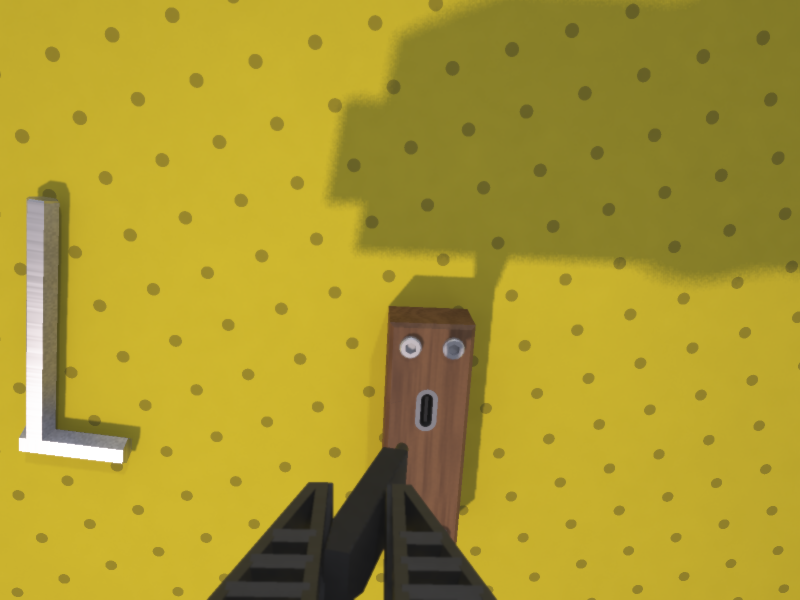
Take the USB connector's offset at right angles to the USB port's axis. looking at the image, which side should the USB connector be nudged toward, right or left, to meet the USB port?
right
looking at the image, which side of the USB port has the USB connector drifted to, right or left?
left
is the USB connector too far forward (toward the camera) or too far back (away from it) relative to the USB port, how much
too far forward, 3 mm
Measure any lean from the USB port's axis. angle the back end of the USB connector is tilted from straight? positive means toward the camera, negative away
+11°
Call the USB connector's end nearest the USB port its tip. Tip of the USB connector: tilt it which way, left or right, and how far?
13° to the left
